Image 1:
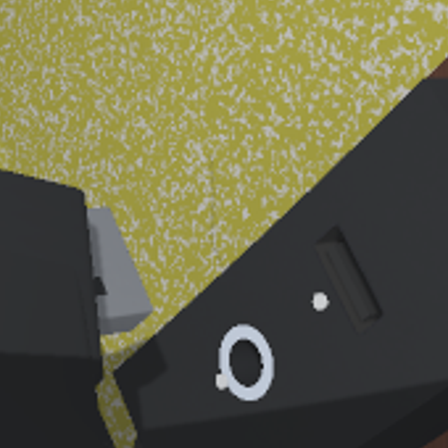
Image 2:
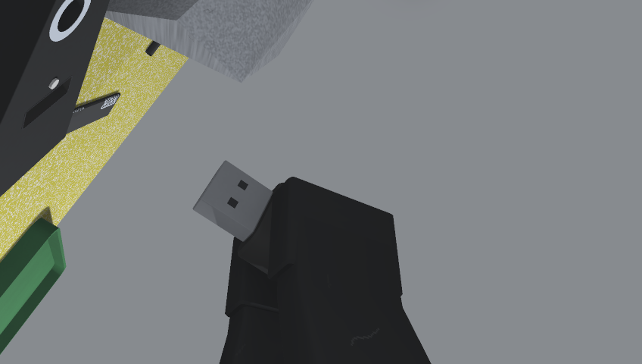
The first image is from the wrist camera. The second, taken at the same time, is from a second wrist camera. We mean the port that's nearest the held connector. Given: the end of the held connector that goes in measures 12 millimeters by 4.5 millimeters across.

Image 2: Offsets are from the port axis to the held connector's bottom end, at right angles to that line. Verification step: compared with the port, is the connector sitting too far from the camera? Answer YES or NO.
YES

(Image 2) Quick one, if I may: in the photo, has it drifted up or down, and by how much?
Up, 3.6 mm

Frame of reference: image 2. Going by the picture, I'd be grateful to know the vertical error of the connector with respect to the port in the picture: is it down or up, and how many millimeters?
Up, 3.6 mm
